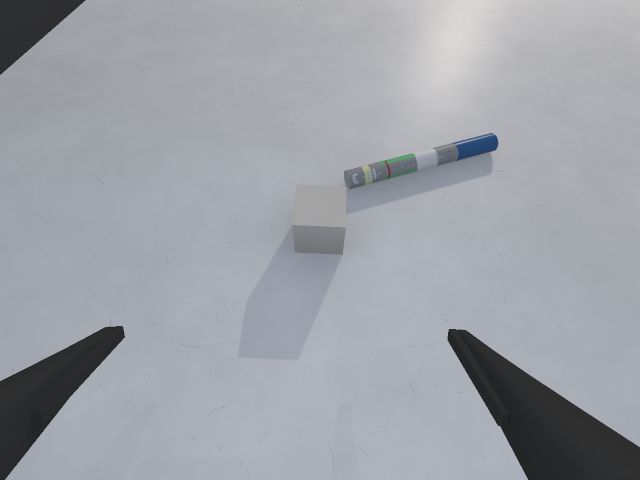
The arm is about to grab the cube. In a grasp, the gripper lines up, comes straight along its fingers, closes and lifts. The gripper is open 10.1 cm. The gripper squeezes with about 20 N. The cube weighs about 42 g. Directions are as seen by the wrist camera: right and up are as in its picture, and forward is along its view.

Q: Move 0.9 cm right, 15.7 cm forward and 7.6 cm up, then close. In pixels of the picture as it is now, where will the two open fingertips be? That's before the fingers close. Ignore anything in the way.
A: (249, 175) and (386, 176)

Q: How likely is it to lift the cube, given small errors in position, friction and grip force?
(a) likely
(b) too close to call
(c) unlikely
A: c
